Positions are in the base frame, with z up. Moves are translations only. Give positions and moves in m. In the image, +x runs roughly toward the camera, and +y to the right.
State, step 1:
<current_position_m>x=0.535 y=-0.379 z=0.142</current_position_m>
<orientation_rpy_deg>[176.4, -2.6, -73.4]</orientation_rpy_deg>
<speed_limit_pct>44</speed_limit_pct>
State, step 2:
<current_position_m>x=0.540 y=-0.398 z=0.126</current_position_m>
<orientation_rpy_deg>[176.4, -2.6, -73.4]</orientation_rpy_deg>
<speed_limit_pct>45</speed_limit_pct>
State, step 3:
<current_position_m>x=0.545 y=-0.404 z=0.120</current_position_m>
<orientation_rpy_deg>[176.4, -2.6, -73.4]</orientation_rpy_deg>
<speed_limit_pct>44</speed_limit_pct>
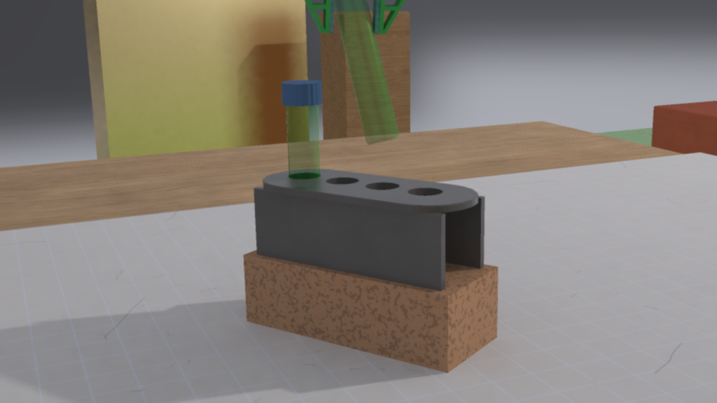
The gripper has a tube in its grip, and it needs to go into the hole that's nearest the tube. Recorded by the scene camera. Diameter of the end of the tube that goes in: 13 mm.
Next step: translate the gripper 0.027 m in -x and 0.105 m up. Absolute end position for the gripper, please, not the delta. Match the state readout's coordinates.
x=0.518 y=-0.404 z=0.225
